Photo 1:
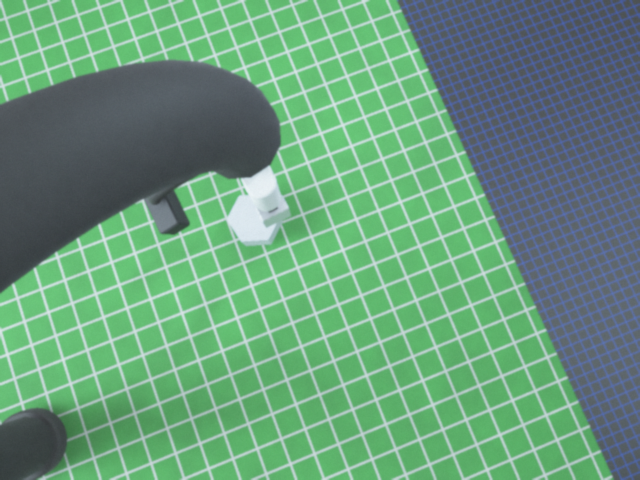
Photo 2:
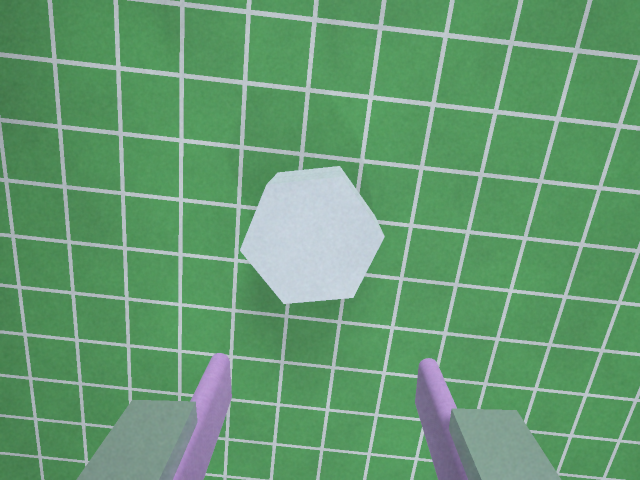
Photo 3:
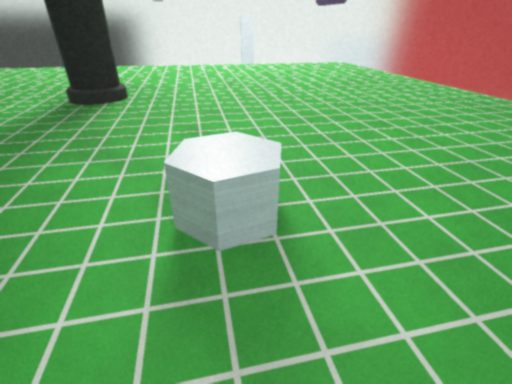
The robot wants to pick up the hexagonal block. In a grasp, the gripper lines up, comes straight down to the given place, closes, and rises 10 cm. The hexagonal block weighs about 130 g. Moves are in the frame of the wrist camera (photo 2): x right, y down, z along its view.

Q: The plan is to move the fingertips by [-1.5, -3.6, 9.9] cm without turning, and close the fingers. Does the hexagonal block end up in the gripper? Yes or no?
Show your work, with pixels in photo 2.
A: Open fingertips: [243, 257] and [350, 260]
Their height above the table: 1.0 cm
Way in: a finger hits the hexagonal block at [362, 266].
Answer: No
